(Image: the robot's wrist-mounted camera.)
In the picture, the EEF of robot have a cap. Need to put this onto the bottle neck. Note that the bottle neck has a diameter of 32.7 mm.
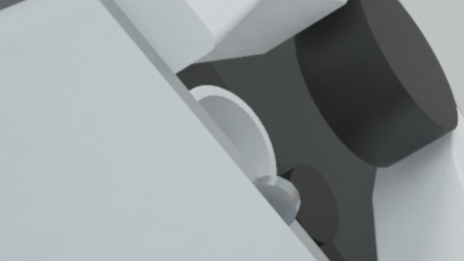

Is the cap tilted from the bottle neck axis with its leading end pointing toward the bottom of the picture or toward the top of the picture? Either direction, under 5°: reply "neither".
neither
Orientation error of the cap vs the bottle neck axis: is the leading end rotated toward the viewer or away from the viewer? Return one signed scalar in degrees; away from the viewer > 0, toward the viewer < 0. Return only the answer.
1
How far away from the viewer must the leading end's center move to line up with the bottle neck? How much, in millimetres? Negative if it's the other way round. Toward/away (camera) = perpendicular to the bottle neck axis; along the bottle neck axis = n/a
1
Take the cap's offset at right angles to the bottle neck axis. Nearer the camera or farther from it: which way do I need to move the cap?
Farther from it.
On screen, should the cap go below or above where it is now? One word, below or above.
above
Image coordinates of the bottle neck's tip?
[232, 146]
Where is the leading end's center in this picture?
[349, 87]
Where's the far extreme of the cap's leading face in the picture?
[374, 73]
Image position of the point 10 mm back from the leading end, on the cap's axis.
[386, 65]
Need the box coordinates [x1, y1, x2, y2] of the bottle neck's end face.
[179, 86, 276, 213]
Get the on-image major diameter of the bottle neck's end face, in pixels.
135
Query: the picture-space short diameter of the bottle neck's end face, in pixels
85
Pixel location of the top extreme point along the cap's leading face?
[307, 15]
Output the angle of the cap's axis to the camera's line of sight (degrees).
68
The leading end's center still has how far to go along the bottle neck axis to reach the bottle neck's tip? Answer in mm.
33 mm
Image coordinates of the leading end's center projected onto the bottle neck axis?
[347, 79]
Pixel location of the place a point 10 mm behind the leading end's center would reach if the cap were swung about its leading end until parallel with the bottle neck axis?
[387, 66]
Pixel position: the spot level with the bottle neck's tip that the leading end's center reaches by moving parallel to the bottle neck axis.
[233, 155]
